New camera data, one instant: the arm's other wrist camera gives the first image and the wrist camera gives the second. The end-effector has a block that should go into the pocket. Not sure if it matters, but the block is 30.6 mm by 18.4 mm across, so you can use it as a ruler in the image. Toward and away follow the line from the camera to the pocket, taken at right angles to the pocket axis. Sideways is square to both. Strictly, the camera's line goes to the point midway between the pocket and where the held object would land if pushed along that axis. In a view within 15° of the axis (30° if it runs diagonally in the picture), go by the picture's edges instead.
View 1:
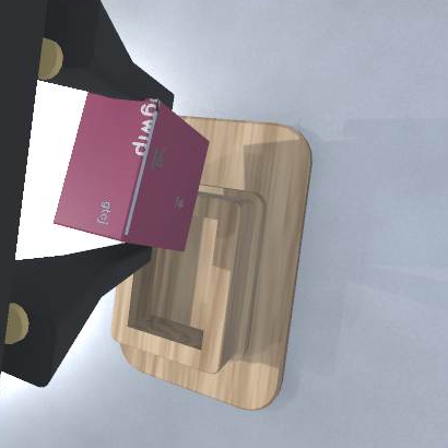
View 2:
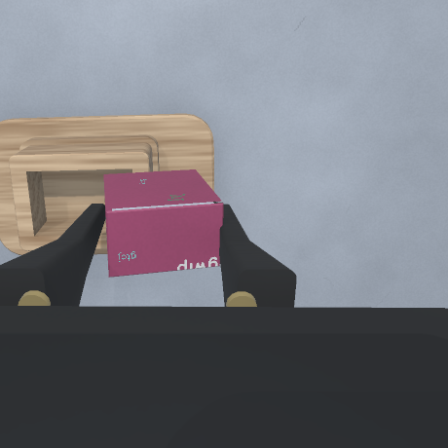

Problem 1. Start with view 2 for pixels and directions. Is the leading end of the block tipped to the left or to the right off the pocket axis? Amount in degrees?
Left, 10.3°
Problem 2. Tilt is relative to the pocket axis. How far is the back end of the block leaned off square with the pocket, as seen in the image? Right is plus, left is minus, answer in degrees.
10.3°
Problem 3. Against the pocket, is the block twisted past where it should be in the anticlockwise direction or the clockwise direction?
clockwise
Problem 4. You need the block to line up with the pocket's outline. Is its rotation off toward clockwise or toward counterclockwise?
It's off toward clockwise.
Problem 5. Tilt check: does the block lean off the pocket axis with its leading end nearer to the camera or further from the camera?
Further
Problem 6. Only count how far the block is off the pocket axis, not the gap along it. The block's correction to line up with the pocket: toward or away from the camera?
Away
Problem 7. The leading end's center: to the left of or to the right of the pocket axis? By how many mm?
Right, 21 mm
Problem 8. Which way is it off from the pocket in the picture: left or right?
Right
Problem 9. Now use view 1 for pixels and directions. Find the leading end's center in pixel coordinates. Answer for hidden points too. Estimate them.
(167, 190)
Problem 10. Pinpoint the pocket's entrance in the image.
(170, 275)
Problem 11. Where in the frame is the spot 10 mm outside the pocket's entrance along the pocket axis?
(153, 282)
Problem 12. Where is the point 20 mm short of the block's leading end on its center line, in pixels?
(133, 175)
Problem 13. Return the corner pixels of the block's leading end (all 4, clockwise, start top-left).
(152, 135), (208, 143), (183, 250), (128, 236)
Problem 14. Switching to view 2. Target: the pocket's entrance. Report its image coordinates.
(82, 203)
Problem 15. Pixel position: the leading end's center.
(150, 197)
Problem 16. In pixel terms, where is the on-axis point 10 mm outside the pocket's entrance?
(74, 214)
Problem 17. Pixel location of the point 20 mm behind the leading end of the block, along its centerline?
(159, 220)
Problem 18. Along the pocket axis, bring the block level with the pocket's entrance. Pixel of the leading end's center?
(151, 194)
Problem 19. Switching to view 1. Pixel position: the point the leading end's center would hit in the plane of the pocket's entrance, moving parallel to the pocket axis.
(172, 190)
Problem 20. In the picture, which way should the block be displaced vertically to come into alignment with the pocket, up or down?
Down
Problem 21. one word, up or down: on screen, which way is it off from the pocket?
up
